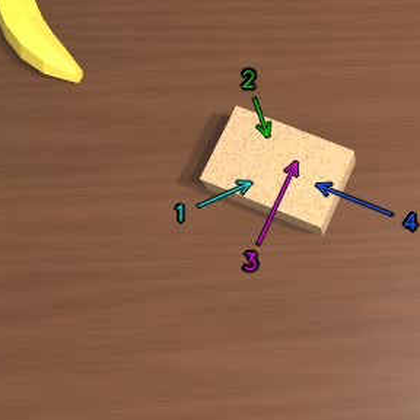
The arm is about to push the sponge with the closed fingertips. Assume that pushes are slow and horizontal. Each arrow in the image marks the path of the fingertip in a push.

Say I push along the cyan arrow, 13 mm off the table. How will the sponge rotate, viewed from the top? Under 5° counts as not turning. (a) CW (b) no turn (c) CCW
a
